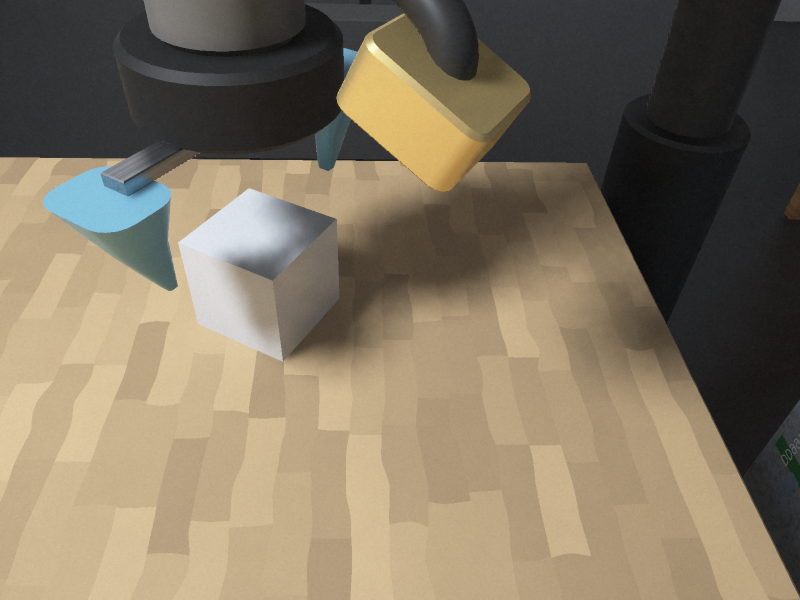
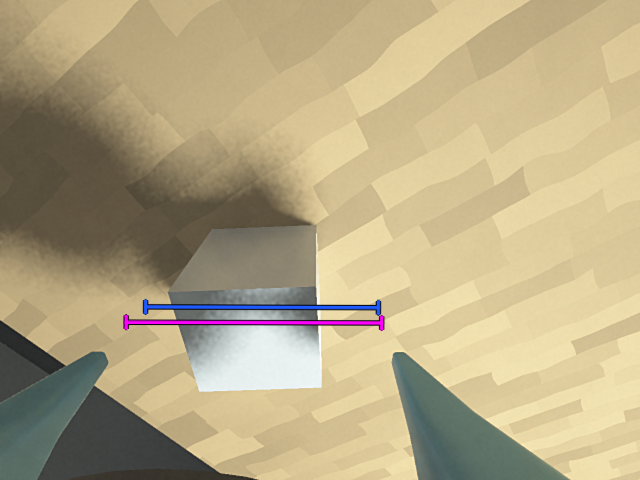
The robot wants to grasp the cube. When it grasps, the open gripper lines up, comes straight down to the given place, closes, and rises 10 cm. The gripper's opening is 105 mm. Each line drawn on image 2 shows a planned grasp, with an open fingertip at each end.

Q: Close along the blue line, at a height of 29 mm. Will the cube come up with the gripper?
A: Yes.
